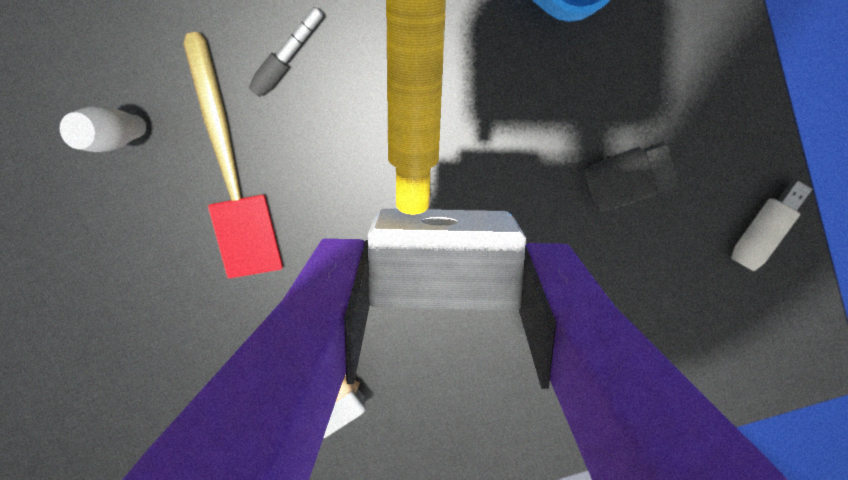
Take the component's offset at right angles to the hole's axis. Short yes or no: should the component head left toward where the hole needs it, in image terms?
No
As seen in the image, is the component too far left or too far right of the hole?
Too far left
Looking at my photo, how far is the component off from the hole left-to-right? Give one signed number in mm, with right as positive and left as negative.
-5.8 mm
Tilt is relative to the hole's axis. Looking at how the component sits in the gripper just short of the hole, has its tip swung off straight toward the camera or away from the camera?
Its tip has swung 21.4° away from the camera.
